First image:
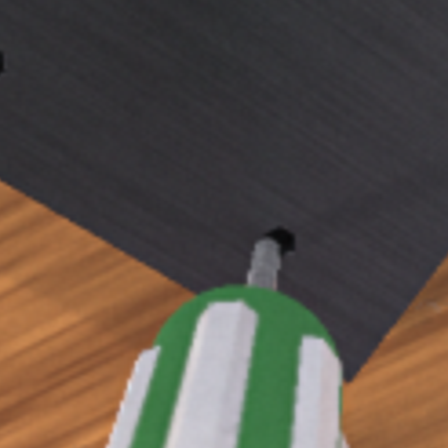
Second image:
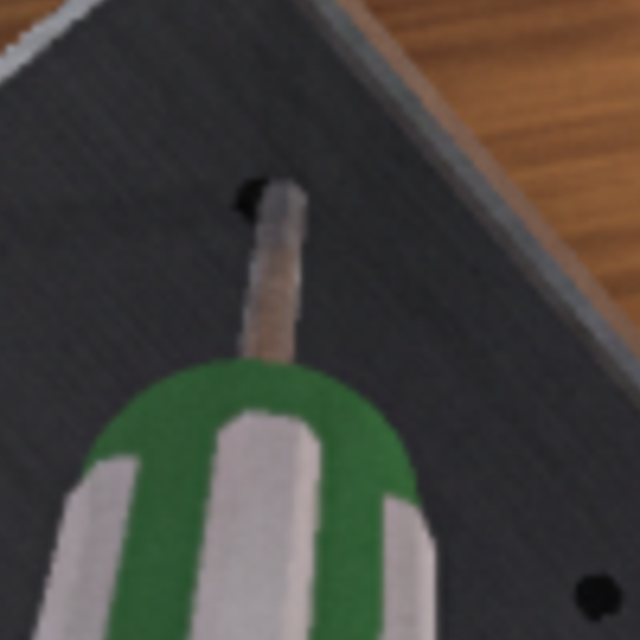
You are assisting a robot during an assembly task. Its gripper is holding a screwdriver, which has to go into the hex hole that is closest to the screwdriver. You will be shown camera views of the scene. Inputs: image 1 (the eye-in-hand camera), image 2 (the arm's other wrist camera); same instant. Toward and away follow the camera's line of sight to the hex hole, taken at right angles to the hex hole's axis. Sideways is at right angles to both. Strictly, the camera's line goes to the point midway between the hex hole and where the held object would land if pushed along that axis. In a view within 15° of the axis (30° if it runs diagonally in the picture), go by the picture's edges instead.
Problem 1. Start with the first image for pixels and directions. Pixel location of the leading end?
x=267, y=251
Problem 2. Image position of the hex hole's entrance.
x=279, y=242
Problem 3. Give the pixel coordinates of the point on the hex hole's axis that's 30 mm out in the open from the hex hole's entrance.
x=294, y=381
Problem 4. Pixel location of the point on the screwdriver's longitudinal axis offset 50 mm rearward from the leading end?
x=236, y=435
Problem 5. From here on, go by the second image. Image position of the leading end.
x=283, y=198
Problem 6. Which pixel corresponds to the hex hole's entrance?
x=260, y=202
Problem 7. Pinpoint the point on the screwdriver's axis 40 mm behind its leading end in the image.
x=246, y=533
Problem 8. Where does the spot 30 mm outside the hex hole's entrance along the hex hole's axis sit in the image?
x=202, y=352
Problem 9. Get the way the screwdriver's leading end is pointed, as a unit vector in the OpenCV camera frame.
[-0.07, -0.24, 0.97]
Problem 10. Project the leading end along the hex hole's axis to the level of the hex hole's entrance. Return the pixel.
x=283, y=197
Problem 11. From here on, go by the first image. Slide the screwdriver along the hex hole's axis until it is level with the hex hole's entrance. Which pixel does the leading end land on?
x=267, y=249
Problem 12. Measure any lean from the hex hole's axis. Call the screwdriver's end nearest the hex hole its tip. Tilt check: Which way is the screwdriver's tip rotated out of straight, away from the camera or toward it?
The tip is rotated 9° away from the camera.
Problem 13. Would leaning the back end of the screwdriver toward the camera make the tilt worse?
Yes
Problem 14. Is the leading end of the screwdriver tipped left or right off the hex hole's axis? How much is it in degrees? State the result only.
Right, 5°
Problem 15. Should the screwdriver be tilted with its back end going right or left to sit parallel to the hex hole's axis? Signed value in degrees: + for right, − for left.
5
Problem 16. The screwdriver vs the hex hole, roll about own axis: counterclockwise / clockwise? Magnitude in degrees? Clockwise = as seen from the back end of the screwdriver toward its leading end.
Can't tell exactly from this view: probably between 24° clockwise and 8° counterclockwise. I'd look again from closer, or from another side.
